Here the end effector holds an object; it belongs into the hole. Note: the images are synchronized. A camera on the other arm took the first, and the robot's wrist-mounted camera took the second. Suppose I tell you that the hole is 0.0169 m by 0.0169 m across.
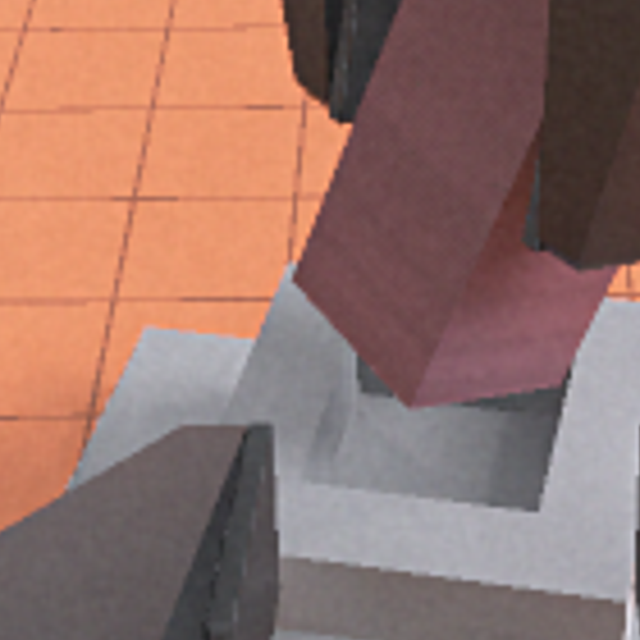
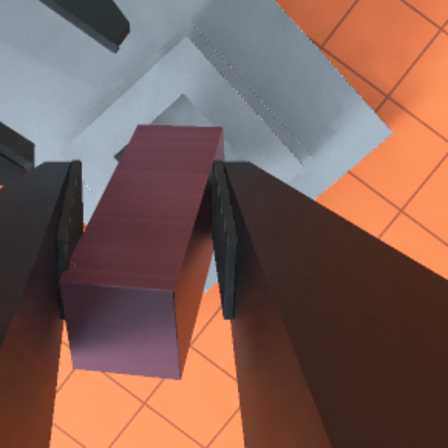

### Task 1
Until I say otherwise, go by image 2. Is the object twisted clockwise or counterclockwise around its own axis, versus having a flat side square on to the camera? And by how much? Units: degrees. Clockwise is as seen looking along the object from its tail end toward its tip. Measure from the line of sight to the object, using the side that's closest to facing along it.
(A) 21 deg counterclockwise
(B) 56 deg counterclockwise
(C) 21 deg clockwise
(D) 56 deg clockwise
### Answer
A
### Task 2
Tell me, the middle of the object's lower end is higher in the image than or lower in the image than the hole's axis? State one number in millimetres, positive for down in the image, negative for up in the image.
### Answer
-1
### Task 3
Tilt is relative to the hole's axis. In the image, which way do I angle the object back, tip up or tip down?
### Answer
Tip down
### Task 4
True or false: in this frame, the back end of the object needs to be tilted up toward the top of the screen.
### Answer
True
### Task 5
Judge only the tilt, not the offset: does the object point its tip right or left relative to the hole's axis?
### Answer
Right
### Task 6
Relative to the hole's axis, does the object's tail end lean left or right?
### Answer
Left
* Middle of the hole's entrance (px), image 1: (441, 415)
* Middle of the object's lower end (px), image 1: (425, 334)
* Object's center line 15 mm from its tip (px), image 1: (507, 154)
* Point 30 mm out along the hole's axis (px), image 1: (432, 55)
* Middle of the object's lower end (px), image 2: (182, 163)
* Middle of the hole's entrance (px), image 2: (179, 160)
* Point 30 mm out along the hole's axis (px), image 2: (166, 188)
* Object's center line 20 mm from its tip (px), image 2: (158, 230)
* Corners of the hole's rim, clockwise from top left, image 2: (113, 156), (183, 93), (247, 164), (176, 226)
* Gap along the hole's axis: 7 mm
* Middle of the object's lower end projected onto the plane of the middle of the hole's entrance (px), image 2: (185, 157)
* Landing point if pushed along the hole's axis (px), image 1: (428, 412)
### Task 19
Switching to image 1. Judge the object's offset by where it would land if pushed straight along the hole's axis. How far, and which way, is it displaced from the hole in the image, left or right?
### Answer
1 mm left
